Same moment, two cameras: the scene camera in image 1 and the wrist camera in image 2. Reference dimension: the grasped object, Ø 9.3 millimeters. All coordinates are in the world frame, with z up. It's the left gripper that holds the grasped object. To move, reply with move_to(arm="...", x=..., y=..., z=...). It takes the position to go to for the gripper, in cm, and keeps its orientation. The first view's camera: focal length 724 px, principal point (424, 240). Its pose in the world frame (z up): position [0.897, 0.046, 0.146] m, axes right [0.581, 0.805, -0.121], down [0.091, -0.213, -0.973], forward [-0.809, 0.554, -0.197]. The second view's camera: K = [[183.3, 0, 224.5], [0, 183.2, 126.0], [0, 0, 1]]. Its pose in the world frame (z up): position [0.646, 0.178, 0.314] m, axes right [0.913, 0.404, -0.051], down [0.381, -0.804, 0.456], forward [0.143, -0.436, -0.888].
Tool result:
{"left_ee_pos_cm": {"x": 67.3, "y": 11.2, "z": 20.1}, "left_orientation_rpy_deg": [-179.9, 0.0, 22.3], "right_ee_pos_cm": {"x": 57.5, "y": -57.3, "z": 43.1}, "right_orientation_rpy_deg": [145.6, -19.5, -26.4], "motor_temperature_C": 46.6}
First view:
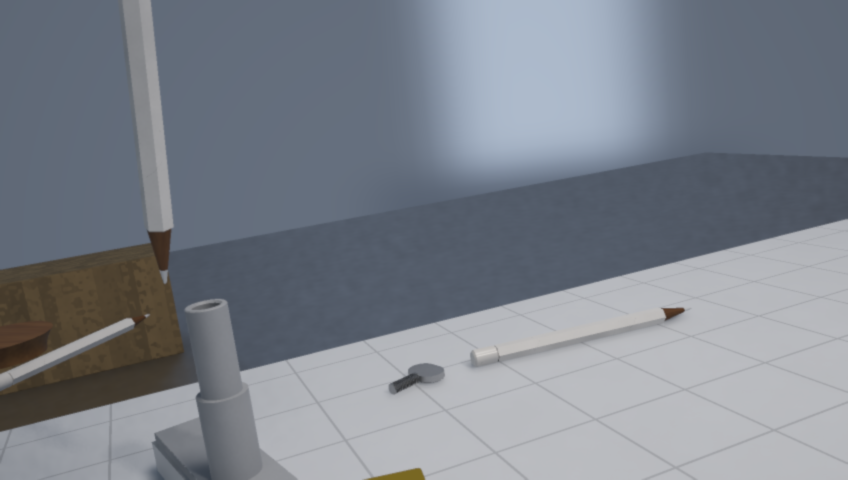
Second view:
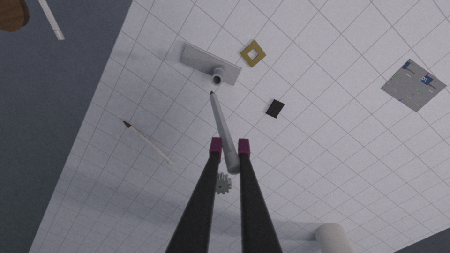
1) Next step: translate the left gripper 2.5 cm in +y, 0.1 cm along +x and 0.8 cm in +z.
move_to(arm="left", x=67.4, y=13.7, z=20.9)
